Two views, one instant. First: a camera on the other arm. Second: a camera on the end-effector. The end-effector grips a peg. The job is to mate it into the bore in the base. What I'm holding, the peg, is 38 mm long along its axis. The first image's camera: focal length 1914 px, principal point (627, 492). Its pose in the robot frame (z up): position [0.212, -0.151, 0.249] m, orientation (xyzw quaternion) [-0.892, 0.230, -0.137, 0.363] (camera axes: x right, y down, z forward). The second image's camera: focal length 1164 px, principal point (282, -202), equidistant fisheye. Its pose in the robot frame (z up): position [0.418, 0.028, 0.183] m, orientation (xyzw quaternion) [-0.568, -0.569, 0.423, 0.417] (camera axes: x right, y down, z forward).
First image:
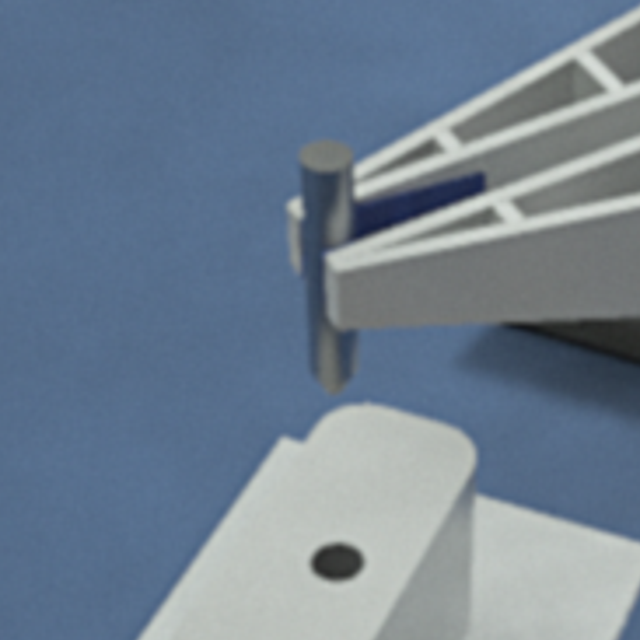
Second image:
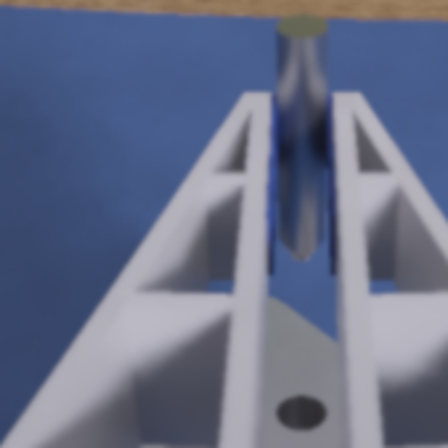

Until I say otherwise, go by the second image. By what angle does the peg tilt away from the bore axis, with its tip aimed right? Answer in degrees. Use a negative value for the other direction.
0
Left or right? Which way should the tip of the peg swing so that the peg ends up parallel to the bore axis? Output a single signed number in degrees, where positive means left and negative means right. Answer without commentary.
0
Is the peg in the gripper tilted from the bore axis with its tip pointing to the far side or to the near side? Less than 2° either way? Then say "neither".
neither
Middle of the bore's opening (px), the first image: (337, 562)
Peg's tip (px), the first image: (334, 388)
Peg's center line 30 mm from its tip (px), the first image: (328, 206)
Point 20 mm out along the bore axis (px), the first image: (333, 464)
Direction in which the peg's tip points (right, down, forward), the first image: [-0.08, 0.71, 0.70]
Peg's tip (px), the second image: (301, 256)
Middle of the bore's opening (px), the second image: (301, 413)
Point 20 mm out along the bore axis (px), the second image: (301, 324)
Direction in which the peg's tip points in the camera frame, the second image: [0.01, 0.95, 0.30]
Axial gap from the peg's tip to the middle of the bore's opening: 34 mm
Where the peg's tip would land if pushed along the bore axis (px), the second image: (301, 415)
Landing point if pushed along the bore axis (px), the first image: (341, 561)
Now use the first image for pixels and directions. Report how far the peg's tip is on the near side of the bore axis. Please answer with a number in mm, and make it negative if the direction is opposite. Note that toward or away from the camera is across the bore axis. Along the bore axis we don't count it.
0
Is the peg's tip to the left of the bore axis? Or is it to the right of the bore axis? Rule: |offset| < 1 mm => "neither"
neither
